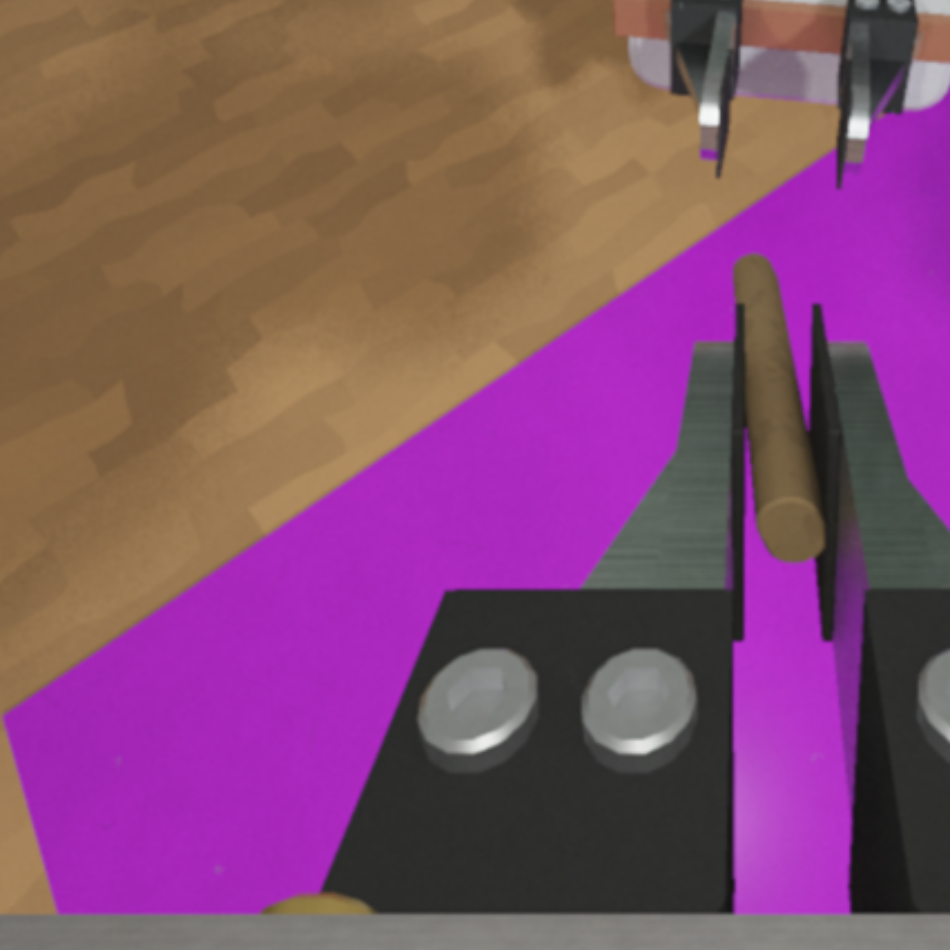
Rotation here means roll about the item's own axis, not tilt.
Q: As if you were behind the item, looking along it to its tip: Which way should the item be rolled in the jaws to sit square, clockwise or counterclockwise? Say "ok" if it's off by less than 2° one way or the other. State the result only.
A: Clockwise
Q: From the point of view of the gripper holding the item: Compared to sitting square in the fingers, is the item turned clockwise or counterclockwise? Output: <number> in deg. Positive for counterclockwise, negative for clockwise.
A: 22.2
